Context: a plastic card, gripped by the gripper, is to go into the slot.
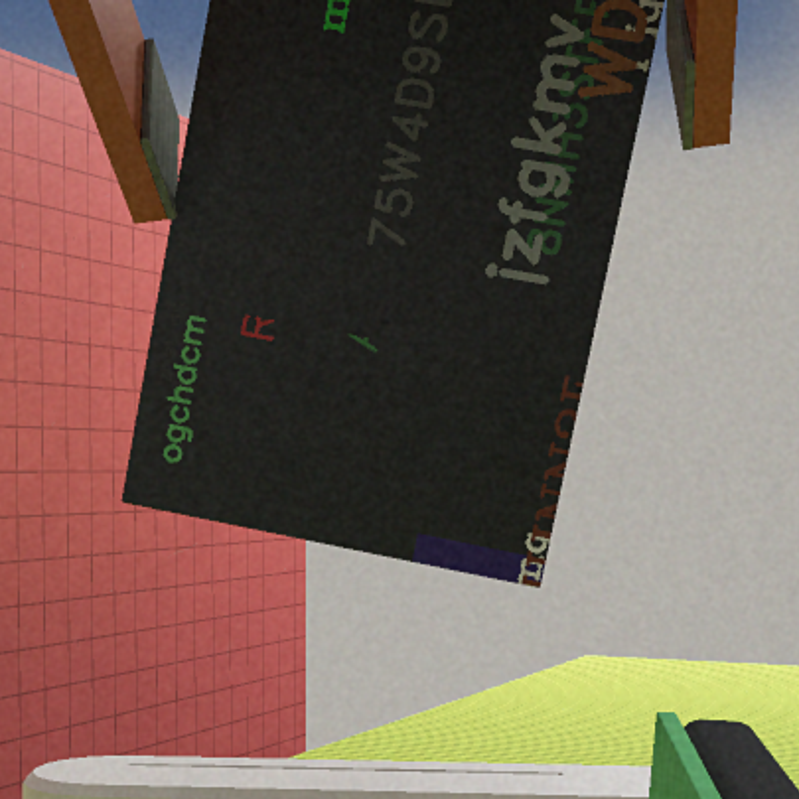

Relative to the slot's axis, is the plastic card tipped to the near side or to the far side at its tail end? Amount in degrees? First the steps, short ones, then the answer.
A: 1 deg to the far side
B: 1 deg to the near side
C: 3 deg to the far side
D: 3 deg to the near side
If it were straight, the plastic card would be seen about 87° from end-on
It's seen about 84° from end-on
Its tail end leans 87 - 84 = 3° to the near side, so its bottom points to the far side
So: D
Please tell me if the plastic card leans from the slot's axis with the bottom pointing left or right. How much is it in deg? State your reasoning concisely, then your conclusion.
Bottom at (327, 544)
50 mm back along its center line: (405, 143)
If it were straight, that would be at (328, 140)
The difference has a component of 77.0 px right
At about 8.15 px/mm, that's 77.0 / 8.15 = 9.4 mm
Its tail end leans asin(9.4 / 50) = 11° that way, so its bottom points left
So: 11 deg left
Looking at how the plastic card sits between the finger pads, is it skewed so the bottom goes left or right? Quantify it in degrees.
17 deg left
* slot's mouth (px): (342, 768)
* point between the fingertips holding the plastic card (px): (421, 135)
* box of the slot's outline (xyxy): [131, 763, 558, 774]
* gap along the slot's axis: 28.2 mm
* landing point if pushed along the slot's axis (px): (327, 766)
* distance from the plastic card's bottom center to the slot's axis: 2.7 mm
